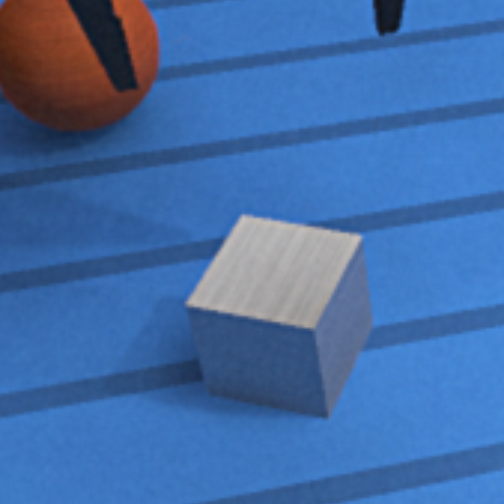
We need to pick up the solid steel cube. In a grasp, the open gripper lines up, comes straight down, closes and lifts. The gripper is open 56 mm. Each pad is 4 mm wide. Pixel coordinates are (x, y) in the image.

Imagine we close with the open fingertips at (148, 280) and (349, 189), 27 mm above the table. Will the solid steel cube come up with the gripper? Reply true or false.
false
